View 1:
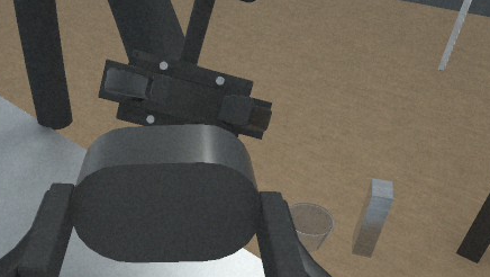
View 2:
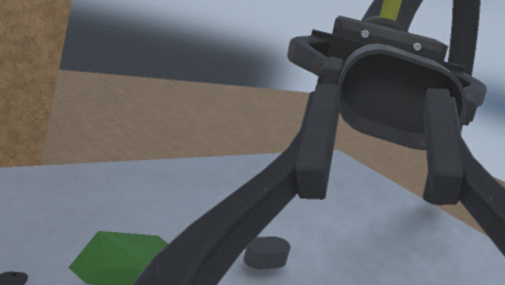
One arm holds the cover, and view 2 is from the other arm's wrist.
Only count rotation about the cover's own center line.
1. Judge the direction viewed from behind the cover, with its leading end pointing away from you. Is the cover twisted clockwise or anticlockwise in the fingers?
anticlockwise
